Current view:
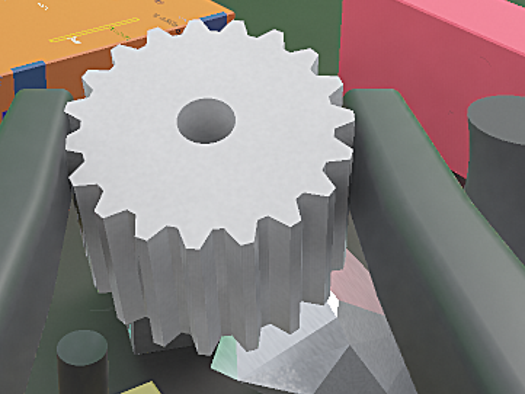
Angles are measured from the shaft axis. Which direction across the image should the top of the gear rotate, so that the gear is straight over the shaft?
Right
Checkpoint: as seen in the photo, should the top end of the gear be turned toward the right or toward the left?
right
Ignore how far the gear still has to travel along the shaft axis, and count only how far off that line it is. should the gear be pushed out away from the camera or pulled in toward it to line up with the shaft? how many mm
pulled in toward the camera, 7.8 mm
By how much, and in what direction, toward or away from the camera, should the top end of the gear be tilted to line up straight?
21° away from the camera
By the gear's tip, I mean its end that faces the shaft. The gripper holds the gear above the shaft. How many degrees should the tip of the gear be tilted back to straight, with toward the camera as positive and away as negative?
+21°
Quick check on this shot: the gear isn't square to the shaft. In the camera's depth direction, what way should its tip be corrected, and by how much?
Toward the camera, 21°
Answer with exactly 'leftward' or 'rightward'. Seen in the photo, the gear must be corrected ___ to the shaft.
leftward
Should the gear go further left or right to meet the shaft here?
left
